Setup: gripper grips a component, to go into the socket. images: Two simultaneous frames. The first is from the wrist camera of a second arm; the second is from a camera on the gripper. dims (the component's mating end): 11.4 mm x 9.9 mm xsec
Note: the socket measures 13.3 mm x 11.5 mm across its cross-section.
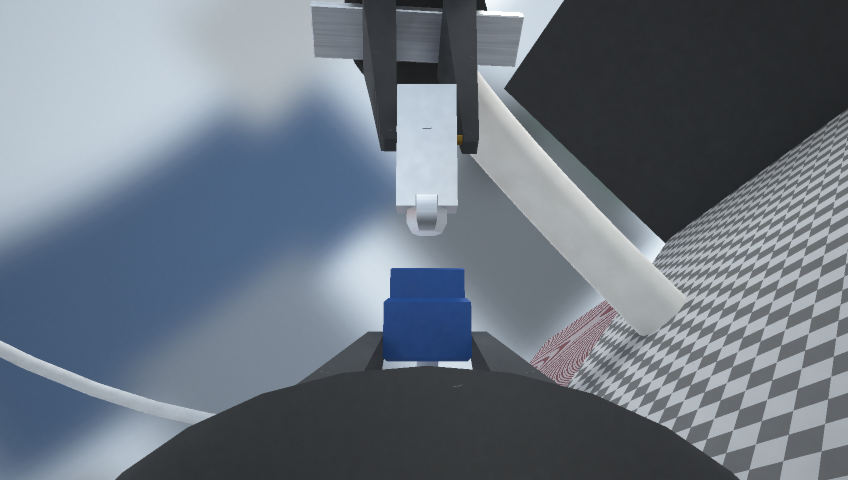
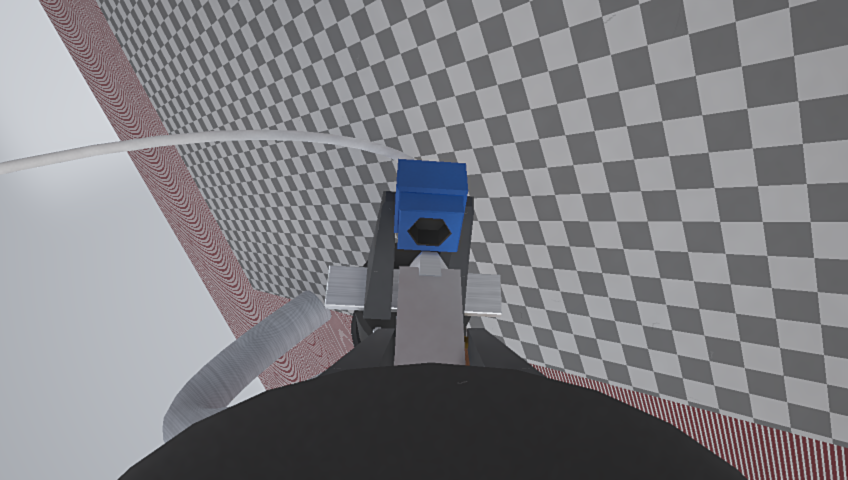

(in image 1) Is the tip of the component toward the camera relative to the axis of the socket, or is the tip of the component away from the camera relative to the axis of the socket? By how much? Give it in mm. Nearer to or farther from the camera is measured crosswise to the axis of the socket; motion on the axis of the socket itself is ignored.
Toward, 1 mm
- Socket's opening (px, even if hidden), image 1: (427, 272)
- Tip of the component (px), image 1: (426, 233)
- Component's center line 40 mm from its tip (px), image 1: (426, 102)
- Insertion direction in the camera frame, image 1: [0.00, 0.98, -0.19]
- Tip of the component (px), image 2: (428, 260)
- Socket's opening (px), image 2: (429, 232)
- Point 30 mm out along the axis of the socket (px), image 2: (429, 310)
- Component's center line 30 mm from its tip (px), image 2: (428, 347)
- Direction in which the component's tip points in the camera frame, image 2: [0.00, -0.72, 0.69]
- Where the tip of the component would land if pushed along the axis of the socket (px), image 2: (428, 233)
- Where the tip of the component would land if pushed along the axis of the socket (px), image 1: (426, 272)

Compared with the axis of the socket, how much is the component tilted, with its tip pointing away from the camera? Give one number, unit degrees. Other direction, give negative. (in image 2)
0

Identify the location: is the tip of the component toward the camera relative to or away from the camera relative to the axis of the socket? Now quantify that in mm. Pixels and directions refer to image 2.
Away, 1 mm
